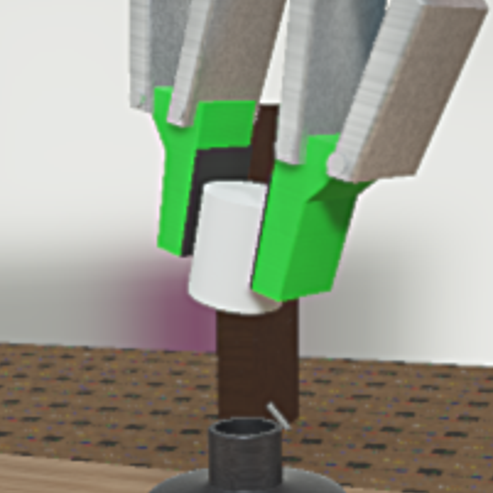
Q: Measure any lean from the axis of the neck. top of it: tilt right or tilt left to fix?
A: left

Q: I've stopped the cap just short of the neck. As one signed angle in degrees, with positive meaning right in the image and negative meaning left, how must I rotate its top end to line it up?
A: -10.6°

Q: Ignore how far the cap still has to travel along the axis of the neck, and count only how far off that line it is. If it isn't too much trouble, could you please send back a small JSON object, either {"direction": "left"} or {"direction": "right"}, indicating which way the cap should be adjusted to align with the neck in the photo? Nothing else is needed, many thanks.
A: {"direction": "right"}

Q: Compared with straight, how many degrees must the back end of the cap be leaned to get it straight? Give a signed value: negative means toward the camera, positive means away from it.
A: +9.8°

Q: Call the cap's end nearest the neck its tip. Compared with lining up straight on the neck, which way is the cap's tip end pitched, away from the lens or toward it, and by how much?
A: Away from the lens, 9.8°

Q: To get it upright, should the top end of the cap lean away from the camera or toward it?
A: away
